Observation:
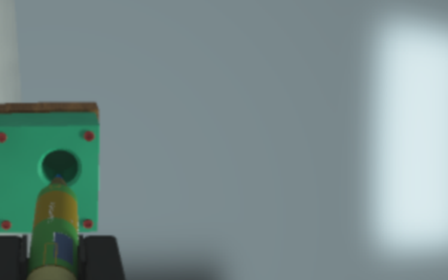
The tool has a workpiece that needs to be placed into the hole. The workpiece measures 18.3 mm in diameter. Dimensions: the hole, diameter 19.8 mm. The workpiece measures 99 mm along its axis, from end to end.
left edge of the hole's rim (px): [41, 169]
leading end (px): [58, 175]
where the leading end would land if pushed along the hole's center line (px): [58, 161]
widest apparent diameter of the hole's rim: 37 px
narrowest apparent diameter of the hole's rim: 35 px
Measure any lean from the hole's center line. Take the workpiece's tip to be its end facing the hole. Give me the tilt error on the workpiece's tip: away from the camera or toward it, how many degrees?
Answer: Toward the camera, 4°
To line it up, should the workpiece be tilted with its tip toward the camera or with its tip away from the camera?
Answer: Tilt it 4° with its tip away from the camera.
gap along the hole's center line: 20.7 mm
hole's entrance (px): [59, 168]
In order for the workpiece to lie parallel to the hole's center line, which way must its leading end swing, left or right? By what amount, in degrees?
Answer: 2 degrees left
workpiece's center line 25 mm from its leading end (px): [57, 199]
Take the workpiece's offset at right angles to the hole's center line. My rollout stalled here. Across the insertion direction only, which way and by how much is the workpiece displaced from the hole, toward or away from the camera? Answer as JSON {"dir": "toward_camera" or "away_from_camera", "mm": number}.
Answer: {"dir": "toward_camera", "mm": 3.8}
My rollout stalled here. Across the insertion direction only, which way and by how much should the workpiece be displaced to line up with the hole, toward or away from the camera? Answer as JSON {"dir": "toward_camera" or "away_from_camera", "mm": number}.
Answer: {"dir": "away_from_camera", "mm": 3.8}
